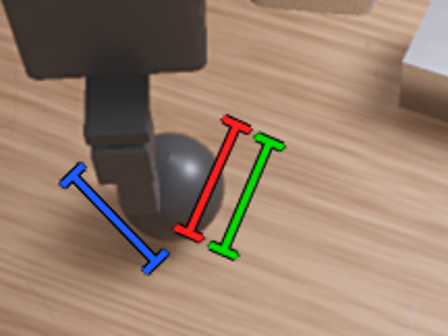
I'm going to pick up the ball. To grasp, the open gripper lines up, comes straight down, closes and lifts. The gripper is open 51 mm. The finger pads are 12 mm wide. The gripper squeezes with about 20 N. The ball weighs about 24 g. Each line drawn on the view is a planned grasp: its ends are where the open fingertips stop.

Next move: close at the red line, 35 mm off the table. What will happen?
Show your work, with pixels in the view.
Open fingertips: (188, 233) and (236, 124)
Way in: clear.
The fingers overlap it by 3 mm from their tips.
They meet a corner or a slope.
That's too steep for friction to hold.
Answer: It slips out as the fingers close.
